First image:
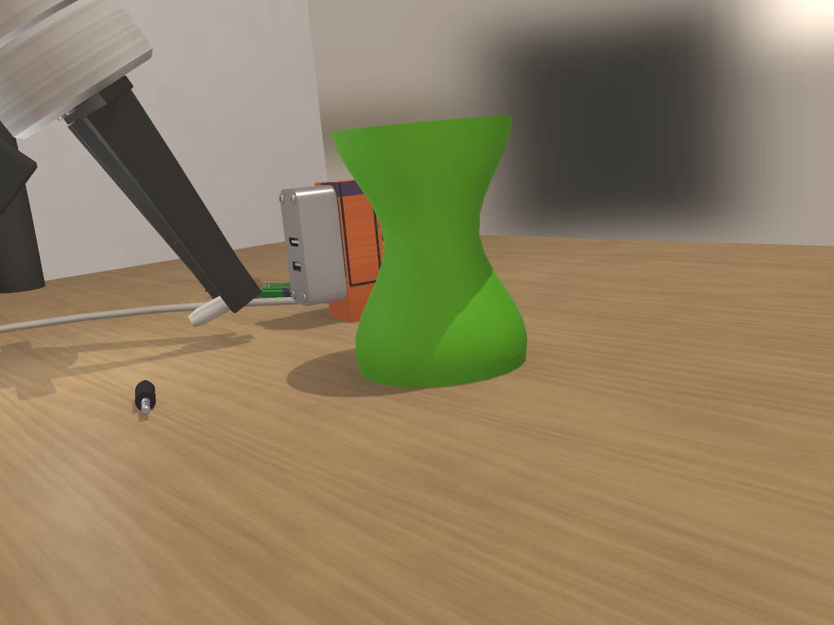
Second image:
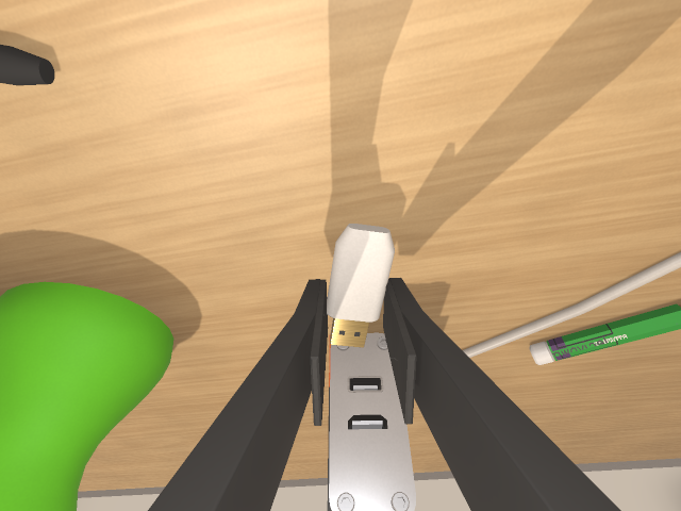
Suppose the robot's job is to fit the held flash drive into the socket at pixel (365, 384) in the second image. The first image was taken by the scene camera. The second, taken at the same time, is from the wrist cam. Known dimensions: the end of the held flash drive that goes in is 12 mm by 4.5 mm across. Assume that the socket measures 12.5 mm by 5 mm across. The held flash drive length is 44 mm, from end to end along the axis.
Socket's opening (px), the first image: (296, 266)
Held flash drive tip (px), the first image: (261, 282)
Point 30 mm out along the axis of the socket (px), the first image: (247, 274)
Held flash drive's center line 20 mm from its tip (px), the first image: (229, 300)
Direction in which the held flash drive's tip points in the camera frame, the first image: [0.84, -0.50, 0.21]
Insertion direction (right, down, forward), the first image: [0.86, -0.18, 0.47]
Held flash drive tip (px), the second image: (346, 342)
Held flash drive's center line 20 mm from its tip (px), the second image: (356, 294)
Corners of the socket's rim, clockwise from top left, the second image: (349, 378), (380, 377), (381, 390), (349, 390)
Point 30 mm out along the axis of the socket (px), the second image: (368, 347)
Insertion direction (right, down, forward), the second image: [0.02, 0.68, 0.74]
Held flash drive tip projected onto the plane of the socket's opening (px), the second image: (347, 372)
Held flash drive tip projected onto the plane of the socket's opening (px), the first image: (302, 275)
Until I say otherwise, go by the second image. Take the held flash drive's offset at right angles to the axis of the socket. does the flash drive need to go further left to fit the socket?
no
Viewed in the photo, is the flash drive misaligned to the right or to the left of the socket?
Left
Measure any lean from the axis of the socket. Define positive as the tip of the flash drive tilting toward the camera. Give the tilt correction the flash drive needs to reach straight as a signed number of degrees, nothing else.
-23
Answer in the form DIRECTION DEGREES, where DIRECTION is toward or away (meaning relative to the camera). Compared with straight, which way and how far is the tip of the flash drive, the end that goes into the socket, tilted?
toward 23
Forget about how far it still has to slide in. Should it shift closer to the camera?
Yes
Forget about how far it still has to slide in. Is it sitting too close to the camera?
No
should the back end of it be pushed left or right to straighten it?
left
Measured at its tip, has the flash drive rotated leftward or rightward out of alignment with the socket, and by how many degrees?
Leftward, 8°
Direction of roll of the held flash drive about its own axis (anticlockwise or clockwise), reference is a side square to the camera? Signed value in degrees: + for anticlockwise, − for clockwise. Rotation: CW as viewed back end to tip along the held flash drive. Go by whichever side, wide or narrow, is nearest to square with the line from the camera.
+10
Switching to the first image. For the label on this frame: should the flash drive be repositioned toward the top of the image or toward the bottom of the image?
Top
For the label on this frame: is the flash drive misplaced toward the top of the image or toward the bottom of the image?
Bottom
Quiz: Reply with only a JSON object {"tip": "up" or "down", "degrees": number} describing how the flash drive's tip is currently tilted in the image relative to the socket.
{"tip": "up", "degrees": 20}
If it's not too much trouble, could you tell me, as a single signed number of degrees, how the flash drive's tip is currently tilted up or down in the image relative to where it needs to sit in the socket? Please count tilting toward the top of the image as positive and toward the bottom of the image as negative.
+20°
